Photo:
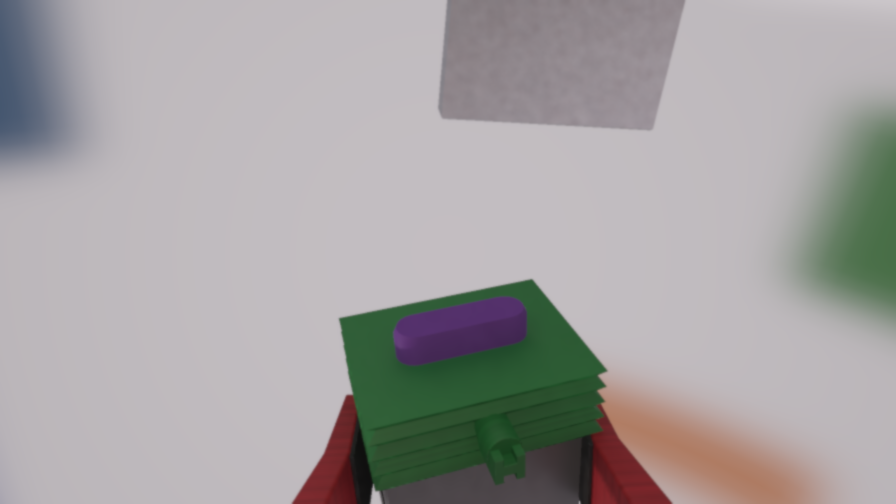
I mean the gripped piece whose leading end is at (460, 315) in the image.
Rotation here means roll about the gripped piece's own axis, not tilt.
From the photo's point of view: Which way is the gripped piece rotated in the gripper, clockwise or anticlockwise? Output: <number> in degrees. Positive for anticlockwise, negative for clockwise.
15
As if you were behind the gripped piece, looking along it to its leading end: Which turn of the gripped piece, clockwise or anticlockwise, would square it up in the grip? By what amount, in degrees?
15° anticlockwise
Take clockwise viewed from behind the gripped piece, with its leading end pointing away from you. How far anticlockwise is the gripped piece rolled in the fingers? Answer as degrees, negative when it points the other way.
-15
